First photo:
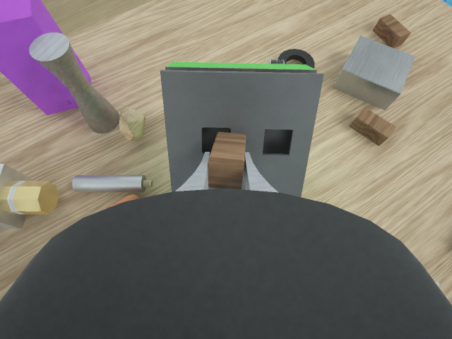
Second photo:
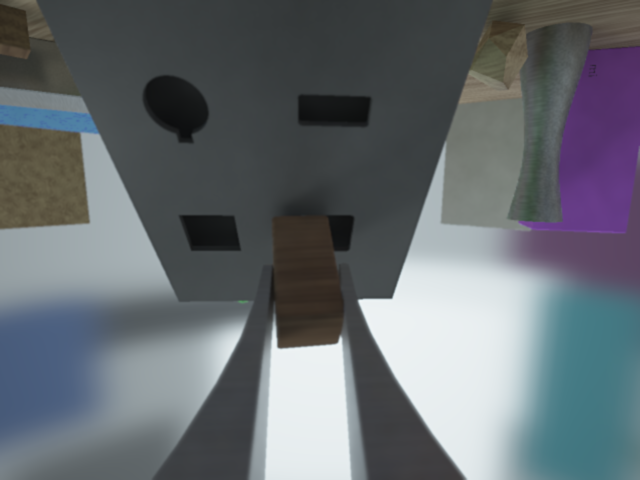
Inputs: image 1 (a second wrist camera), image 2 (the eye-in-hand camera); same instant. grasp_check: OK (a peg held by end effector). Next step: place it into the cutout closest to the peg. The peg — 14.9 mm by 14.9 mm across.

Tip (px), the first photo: (230, 146)
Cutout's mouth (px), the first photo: (216, 141)
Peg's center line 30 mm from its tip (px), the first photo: (225, 174)
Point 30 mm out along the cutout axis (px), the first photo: (213, 168)
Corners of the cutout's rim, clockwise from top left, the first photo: (201, 127), (231, 127), (230, 154), (202, 154)
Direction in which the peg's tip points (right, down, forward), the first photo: [0.09, -0.47, 0.88]
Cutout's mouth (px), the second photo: (326, 234)
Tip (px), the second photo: (299, 235)
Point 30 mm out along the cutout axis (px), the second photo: (331, 327)
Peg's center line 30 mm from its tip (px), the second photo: (309, 332)
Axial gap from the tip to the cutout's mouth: 2.1 mm
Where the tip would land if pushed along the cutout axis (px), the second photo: (299, 229)
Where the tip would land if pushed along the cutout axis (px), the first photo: (230, 144)
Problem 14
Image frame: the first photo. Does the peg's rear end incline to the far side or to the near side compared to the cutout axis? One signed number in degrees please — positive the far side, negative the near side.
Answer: 0
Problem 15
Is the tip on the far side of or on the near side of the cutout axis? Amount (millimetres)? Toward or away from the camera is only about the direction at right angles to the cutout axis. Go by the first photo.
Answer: Far side, 1.6 mm
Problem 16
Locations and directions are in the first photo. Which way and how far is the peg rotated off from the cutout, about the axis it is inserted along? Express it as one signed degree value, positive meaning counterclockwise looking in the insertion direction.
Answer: -3°
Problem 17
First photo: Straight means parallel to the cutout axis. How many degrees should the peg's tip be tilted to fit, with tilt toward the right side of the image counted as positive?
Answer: -5°
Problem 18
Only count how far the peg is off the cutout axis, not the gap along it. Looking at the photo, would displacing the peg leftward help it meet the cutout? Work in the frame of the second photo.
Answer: No
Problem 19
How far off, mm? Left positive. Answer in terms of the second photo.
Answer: 7.6 mm
